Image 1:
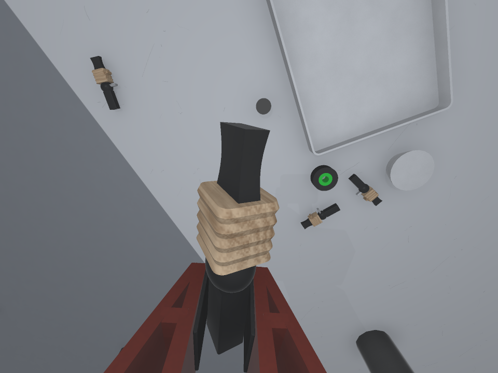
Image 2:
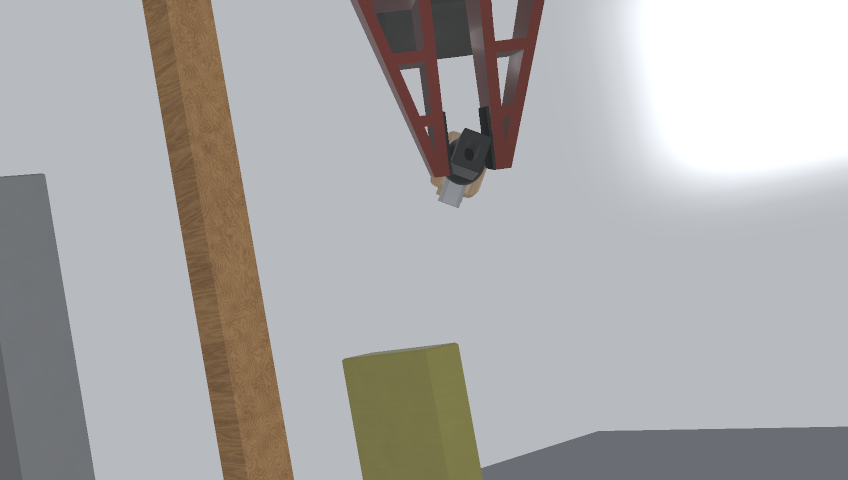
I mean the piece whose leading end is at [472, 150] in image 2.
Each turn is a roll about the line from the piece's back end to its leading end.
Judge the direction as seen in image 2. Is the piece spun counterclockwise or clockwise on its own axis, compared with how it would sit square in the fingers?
Clockwise
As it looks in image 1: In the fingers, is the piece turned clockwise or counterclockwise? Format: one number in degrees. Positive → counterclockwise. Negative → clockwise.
28
